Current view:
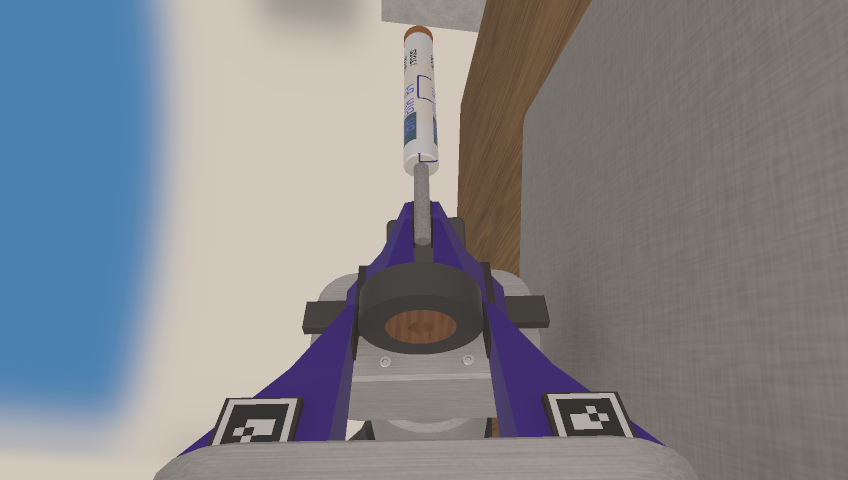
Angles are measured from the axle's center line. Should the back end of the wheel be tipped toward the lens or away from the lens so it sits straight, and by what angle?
Away from the lens, 2°
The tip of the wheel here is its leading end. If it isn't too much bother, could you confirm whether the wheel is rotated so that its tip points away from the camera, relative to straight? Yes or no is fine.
Yes
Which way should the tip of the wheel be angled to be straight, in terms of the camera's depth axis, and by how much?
Toward the camera, 2°
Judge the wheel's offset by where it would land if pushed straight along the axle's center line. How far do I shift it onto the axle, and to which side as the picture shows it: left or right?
1.1 mm to the right
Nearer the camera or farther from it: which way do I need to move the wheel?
Nearer the camera.
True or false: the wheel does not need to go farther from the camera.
True
